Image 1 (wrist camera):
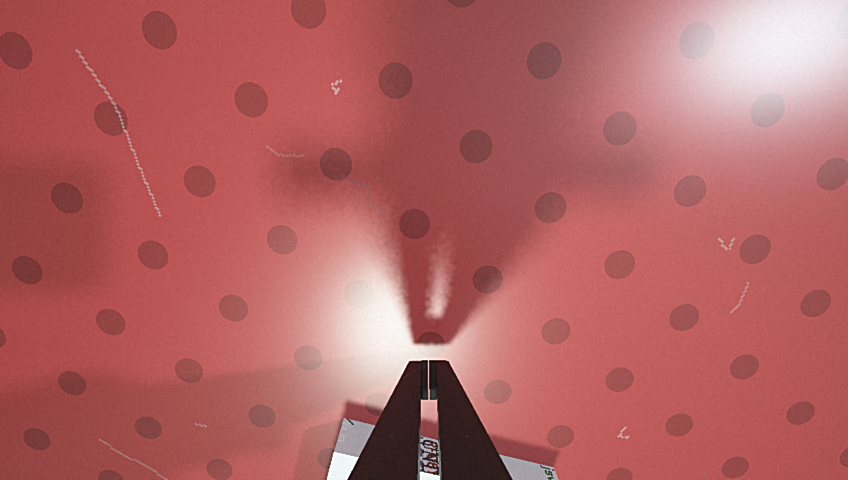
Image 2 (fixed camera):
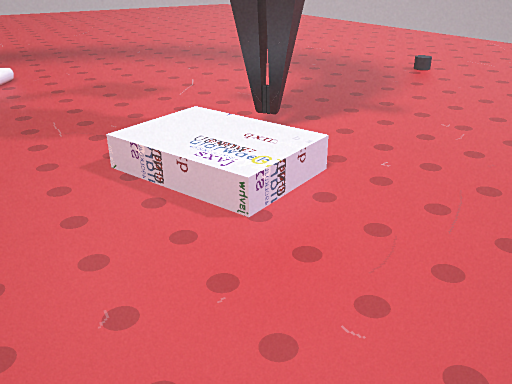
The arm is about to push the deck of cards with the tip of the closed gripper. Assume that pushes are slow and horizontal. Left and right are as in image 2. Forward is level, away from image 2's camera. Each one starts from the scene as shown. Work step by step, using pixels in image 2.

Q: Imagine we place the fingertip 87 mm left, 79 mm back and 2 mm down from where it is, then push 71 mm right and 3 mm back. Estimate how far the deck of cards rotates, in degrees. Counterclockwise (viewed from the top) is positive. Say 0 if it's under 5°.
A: Center of mass: (217, 151)
Path: (81, 168) to (237, 169)
Looking along the push, its line passes 16 mm right of the center of mass.
Pushing on the right turns it counterclockwise.
Answer: 18

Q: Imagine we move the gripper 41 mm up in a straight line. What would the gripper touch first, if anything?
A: Path of the gripper's tip: (267, 112) to (267, 42)
Height above the table: 9 mm to 50 mm
Nothing is in the way.
Answer: Nothing

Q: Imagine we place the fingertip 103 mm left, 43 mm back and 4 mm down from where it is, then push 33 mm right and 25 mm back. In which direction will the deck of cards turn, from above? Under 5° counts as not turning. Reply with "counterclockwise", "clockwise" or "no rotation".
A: Center of mass: (217, 151)
Path: (73, 143) to (124, 161)
Looking along the push, its line passes 29 mm right of the center of mass.
Pushing on the right turns it counterclockwise.
Answer: counterclockwise

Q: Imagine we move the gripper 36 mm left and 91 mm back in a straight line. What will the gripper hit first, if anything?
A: Path of the gripper's tip: (267, 112) to (188, 172)
Height above the table: 9 mm to 9 mm
After 33 mm, a finger hits the deck of cards at (230, 113).
Answer: The deck of cards

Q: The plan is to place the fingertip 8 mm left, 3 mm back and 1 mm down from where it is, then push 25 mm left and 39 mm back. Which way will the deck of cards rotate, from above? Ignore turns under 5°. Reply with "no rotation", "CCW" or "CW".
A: Center of mass: (217, 151)
Path: (254, 116) to (207, 137)
Looking along the push, its line passes 18 mm right of the center of mass.
Pushing on the right turns it counterclockwise.
Answer: CCW

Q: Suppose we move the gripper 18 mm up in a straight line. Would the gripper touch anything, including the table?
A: Path of the gripper's tip: (267, 112) to (267, 82)
Height above the table: 9 mm to 27 mm
Nothing is in the way.
Answer: No.

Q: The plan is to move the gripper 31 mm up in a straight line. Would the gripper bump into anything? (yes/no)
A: Path of the gripper's tip: (267, 112) to (267, 59)
Height above the table: 9 mm to 40 mm
Nothing is in the way.
Answer: no

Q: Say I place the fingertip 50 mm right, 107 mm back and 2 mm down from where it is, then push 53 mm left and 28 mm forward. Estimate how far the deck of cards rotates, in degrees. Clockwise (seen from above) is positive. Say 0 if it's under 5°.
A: Center of mass: (217, 151)
Path: (397, 192) to (266, 166)
Looking along the push, its line passes 1 mm left of the center of mass.
That leaves almost no lever to turn it.
Answer: 0
